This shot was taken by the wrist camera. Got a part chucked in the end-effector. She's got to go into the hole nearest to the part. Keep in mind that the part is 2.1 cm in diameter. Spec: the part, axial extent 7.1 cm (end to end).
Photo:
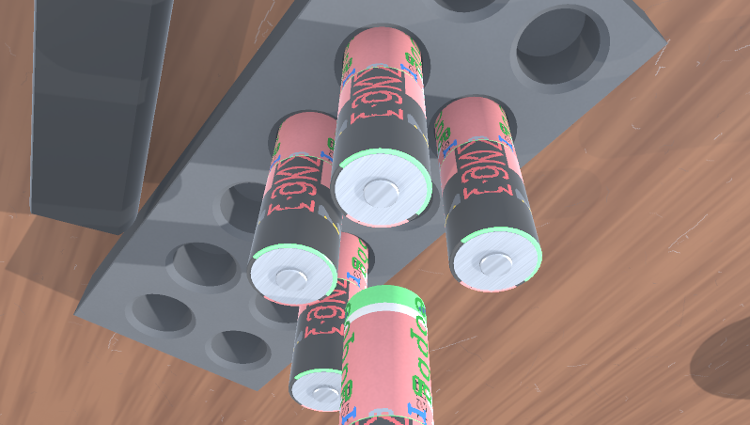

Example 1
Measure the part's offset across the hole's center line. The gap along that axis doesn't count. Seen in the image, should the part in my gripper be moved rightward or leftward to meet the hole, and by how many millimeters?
Rightward, 4.2 mm

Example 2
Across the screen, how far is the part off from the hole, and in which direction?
4.2 mm to the left

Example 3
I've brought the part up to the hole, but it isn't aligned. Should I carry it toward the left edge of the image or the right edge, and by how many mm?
The right edge, 4.2 mm
